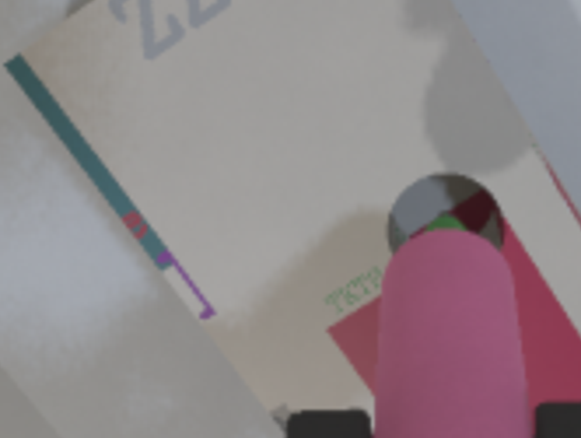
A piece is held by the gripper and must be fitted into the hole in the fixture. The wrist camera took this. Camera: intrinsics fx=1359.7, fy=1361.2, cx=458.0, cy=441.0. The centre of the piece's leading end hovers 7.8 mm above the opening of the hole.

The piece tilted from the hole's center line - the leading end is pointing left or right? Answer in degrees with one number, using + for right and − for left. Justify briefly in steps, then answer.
Leading end at [444, 216]
50 mm back along its center line: [450, 380]
If it were straight, that would be at [454, 323]
The difference has a component of 3.8 px left
At about 8.36 px/mm, that's 3.8 / 8.36 = 0.5 mm
Its tail end leans asin(0.5 / 50) = 1° that way, so its leading end points right
So: 1
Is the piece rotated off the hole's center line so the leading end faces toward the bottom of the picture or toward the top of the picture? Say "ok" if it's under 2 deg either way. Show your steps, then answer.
Leading end at [444, 216]
50 mm back along its center line: [450, 380]
If it were straight, that would be at [454, 323]
The difference has a component of 58.1 px toward the bottom of the picture
At about 7.88 px/mm, that's 58.1 / 7.88 = 7.4 mm
Its tail end leans asin(7.4 / 50) = 9° that way, so its leading end points toward the top of the picture
So: Up
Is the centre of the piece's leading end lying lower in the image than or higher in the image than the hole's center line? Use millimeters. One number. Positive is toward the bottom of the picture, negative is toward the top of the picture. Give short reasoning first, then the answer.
Leading end at [444, 216], hole at [446, 231]
Gap along the axis ≈ 7.8 mm
Pushed straight in, it lands at [443, 203]
Its miss has a component of 28.3 px toward the top of the picture
Scale that way ≈ 6.22 px/mm
Offset = 28.3 / 6.22 = 4.5 mm
So: -4.5
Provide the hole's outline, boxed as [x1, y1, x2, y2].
[386, 173, 504, 288]
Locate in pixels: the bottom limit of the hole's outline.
[446, 288]
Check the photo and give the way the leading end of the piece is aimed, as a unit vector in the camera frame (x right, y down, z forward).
[-0.02, -0.54, 0.84]
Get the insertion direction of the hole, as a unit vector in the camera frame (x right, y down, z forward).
[-0.03, -0.41, 0.91]
